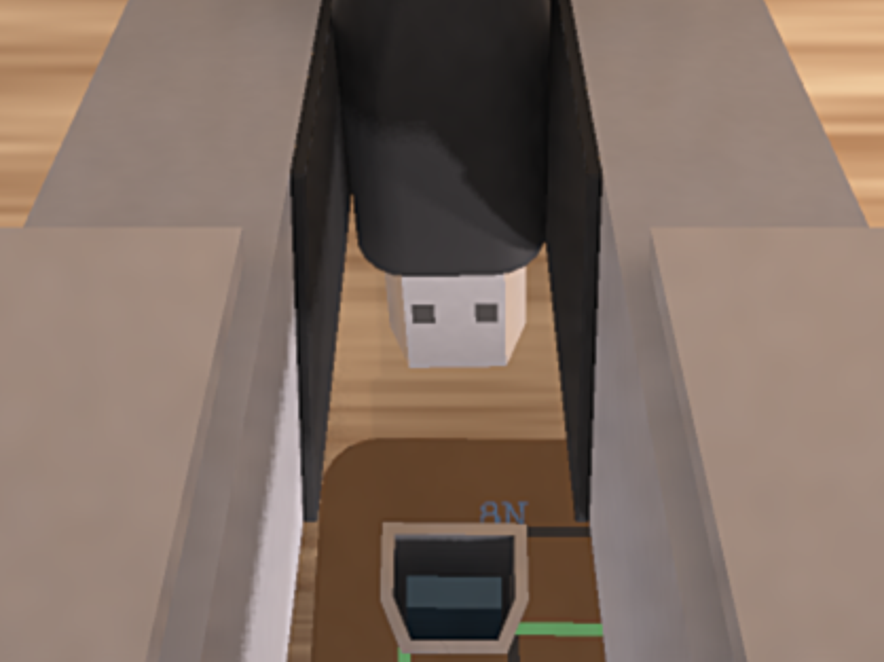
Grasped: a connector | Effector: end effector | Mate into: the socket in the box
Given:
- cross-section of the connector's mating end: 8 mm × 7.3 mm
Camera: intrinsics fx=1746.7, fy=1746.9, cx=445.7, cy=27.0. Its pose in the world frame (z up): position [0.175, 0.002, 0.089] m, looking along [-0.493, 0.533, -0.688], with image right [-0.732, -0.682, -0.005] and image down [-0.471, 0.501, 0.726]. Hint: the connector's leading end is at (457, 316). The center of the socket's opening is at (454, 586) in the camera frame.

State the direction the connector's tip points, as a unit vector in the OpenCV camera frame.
[0.03, 0.69, 0.73]

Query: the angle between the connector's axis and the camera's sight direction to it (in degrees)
34.0°

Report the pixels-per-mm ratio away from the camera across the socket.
14.0

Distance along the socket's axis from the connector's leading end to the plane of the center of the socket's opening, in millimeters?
24.1 mm

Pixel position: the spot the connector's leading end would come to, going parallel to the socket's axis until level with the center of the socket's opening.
(452, 513)

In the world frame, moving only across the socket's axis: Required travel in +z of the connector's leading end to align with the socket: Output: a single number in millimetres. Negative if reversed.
5.4

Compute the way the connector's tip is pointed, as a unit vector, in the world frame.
[-0.71, 0.71, 0.00]

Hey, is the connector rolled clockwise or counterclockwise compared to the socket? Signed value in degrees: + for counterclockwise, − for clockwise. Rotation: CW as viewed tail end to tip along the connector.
0.2

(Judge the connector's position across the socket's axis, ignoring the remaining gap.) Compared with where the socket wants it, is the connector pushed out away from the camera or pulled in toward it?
Pushed out

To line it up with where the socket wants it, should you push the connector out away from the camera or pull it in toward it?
Pull in

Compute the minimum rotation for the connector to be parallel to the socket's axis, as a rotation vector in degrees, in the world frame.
[0, 0, -2]

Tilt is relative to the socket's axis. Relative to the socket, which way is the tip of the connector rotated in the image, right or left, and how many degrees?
Right, 2.5 degrees

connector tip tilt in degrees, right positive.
2.5

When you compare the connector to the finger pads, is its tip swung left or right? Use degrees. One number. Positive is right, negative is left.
1.9
